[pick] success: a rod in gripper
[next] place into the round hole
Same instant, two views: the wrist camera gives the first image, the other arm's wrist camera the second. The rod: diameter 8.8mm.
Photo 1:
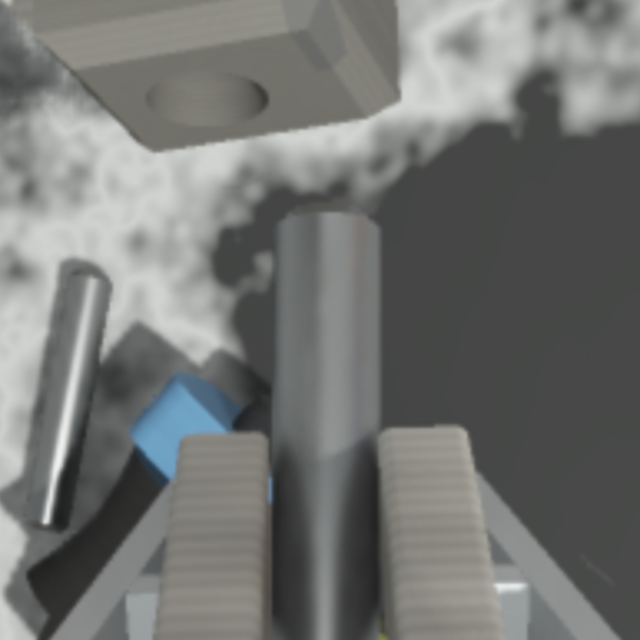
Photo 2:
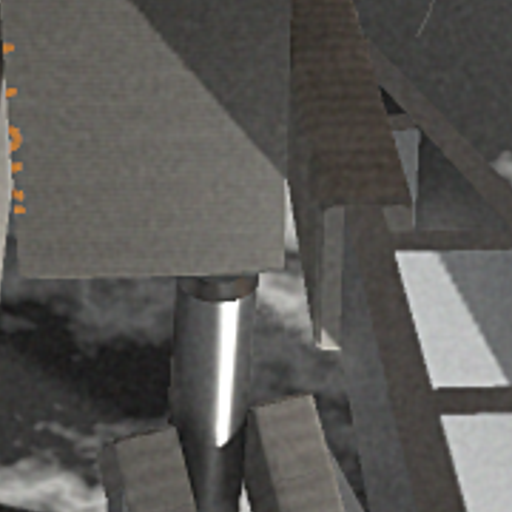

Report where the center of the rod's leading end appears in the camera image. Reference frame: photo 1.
(326, 214)
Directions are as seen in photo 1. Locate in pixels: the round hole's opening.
(207, 99)
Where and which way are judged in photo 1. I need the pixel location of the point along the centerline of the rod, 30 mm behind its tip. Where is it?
(325, 569)
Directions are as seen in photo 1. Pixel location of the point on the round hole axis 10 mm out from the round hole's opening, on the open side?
(209, 211)
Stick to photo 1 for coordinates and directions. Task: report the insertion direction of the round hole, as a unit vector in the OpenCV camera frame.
[-0.03, -0.96, 0.26]
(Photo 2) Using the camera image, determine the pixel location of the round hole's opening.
(134, 222)
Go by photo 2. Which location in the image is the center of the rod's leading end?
(217, 264)
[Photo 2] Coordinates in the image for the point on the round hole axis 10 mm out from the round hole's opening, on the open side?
(136, 301)
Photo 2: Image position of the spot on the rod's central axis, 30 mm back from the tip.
(204, 467)
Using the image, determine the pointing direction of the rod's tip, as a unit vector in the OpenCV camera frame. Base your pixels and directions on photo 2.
[0.03, -0.84, -0.54]
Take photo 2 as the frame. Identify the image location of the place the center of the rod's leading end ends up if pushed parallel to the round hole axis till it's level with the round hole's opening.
(217, 190)
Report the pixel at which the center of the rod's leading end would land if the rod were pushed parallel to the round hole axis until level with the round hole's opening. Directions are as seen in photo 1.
(323, 109)
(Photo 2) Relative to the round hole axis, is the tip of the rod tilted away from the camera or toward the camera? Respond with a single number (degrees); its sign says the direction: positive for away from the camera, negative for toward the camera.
-2
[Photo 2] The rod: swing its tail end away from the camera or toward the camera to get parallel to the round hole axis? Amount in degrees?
toward, 2°
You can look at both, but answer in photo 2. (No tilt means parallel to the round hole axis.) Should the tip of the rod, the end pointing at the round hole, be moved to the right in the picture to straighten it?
No
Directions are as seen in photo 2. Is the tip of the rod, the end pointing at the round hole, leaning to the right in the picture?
Yes
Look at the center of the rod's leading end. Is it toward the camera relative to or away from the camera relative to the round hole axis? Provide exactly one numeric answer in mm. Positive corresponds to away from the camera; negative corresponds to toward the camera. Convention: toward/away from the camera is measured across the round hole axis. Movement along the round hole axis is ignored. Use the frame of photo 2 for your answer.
5.3
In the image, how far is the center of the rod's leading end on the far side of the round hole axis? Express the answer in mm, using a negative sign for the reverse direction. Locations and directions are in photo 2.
5.3
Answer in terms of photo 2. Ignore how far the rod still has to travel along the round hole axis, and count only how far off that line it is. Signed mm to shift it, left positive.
8.4 mm
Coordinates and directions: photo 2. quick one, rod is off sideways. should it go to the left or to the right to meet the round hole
to the left
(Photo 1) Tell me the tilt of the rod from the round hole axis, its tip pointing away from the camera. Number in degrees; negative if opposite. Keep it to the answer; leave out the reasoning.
-3
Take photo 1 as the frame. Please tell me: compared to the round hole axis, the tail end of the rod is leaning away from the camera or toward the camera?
away
